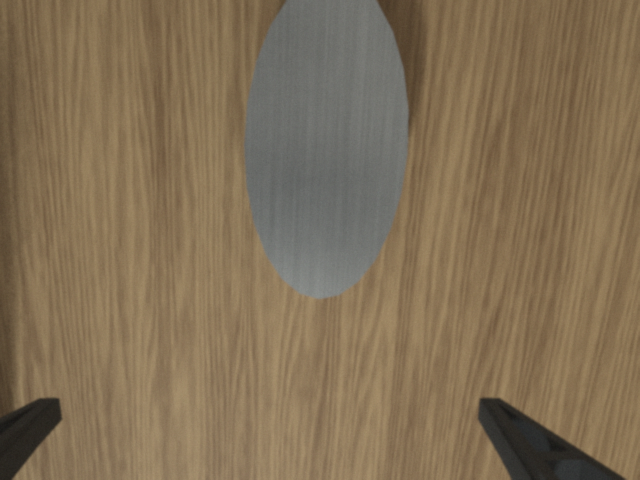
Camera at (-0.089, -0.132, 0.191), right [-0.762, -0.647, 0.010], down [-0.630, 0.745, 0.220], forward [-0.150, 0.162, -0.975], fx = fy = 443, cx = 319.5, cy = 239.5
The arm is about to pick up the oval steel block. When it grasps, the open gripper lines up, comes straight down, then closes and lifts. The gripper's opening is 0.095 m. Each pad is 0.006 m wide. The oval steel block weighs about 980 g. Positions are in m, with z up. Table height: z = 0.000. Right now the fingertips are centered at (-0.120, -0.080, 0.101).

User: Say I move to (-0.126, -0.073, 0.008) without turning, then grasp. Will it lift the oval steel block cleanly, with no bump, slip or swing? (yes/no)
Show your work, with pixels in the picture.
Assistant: Open fingertips: (184, 301) and (402, 302)
Their height above the table: 0.008 m
Way in: clear.
Between the pads: nothing. They close 0.004 m to the side of it.
Answer: no
